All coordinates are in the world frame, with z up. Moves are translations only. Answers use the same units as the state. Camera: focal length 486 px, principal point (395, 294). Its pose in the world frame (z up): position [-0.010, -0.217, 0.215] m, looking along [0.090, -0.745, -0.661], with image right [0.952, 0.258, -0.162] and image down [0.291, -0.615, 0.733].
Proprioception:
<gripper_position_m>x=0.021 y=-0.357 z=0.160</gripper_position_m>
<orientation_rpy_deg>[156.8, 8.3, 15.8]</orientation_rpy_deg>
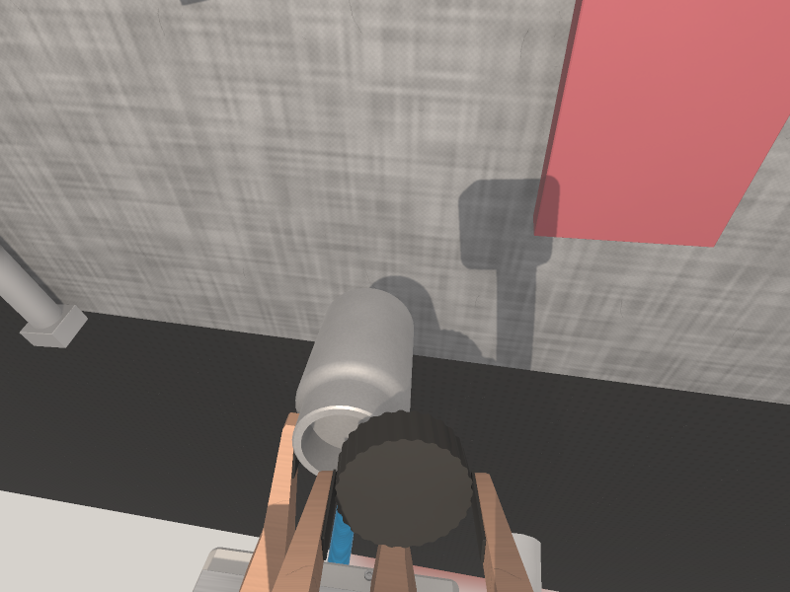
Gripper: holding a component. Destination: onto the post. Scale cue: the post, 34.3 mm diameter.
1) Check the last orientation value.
[156.8, 8.3, 15.8]

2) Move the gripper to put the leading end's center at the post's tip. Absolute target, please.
x=0.003 y=-0.365 z=0.156
